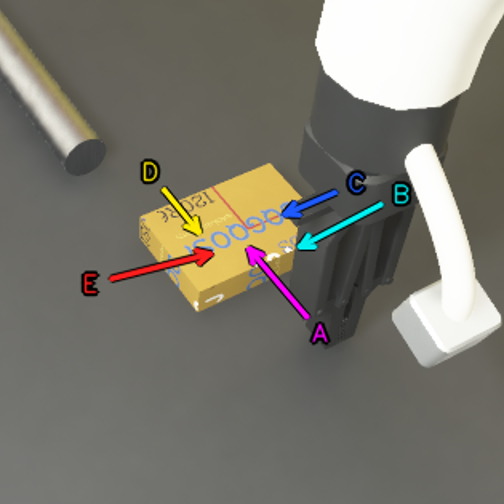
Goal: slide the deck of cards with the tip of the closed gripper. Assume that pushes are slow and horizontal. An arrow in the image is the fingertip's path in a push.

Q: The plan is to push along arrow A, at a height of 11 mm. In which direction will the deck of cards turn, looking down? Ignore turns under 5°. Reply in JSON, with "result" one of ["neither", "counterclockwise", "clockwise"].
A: {"result": "neither"}
